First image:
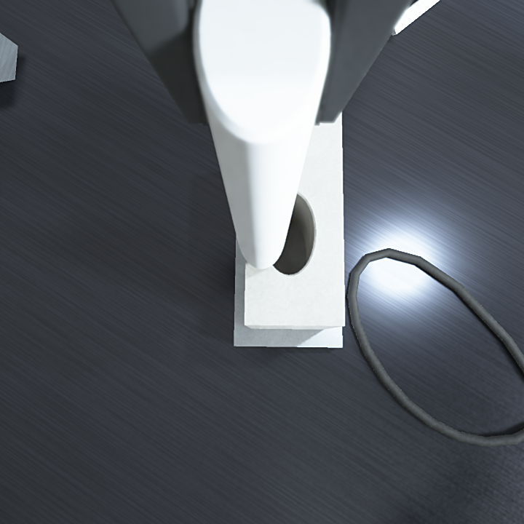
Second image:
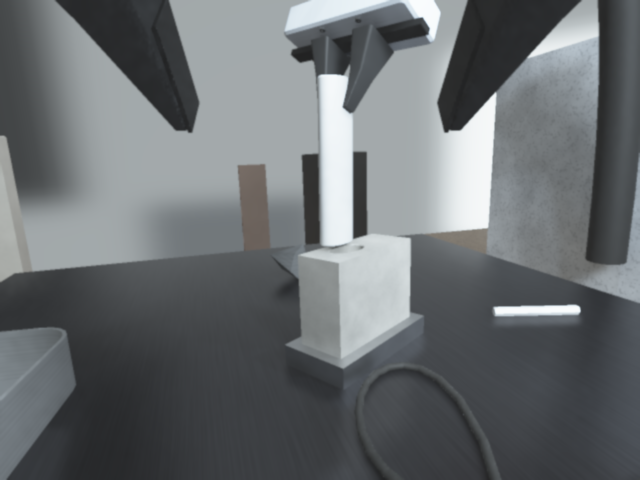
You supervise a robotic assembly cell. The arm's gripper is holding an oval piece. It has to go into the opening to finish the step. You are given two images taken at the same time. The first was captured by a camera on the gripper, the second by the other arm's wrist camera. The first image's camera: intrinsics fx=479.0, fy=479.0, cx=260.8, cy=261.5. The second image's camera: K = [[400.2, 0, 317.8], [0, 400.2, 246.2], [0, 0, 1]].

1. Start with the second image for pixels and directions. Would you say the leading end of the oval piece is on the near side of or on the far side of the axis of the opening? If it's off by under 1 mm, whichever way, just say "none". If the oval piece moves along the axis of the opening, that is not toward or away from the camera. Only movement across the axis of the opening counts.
far side
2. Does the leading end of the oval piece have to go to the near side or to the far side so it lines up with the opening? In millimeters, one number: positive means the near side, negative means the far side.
8
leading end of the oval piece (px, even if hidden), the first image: (261, 227)
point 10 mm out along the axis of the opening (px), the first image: (289, 226)
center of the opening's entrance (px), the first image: (288, 232)
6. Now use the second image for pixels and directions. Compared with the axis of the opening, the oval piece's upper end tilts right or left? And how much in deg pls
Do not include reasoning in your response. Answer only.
right, 1°
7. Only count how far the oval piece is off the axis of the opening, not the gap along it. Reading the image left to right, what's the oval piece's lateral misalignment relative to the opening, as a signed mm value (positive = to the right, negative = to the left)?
-8 mm
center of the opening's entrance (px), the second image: (346, 248)
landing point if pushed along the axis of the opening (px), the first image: (261, 229)
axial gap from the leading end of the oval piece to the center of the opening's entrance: 3 mm
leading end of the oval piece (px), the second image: (336, 242)
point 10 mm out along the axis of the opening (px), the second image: (346, 236)
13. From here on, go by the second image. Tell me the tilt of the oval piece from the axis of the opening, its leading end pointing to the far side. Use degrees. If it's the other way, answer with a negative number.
1
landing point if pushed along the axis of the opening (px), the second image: (336, 246)
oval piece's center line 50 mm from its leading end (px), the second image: (336, 182)
